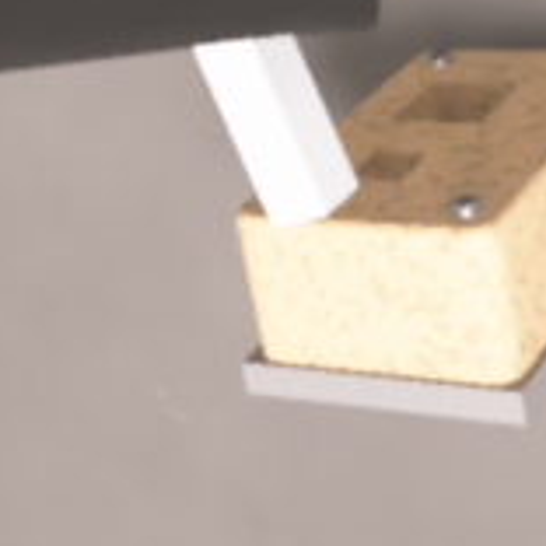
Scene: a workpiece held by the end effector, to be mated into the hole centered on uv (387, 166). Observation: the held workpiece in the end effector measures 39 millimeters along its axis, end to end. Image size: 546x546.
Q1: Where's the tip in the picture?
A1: (316, 206)

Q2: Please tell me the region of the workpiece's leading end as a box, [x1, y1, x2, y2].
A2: [274, 185, 357, 226]

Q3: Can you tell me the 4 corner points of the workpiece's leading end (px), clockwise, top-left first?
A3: (274, 226), (306, 197), (357, 185), (327, 214)

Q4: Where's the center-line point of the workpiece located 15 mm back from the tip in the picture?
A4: (261, 82)

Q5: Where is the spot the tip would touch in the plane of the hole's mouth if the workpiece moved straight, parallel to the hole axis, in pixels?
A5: (333, 292)

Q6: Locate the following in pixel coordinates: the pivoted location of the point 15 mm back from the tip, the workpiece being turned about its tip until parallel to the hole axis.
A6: (291, 78)

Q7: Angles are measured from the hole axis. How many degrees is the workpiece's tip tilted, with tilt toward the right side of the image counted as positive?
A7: 13°

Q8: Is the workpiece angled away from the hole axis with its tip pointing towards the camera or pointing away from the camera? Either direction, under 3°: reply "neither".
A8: Towards

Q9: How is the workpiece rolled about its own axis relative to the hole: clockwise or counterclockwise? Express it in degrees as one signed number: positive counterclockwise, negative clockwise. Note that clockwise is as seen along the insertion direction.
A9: 0

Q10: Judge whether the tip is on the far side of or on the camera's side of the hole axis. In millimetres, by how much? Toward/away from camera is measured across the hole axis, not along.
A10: Camera's side, 32.9 mm

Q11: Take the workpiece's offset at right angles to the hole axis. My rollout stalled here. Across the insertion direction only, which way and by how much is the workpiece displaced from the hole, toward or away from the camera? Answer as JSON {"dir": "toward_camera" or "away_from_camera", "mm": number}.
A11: {"dir": "toward_camera", "mm": 32.9}

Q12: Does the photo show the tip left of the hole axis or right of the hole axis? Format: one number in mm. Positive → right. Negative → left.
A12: -9.1
